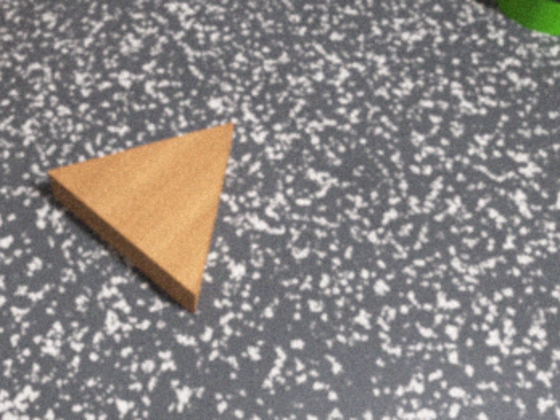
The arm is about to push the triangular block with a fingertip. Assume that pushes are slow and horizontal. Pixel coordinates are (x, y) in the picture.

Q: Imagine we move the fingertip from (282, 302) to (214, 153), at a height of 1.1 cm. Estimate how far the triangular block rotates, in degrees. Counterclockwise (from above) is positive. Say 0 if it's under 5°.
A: 21
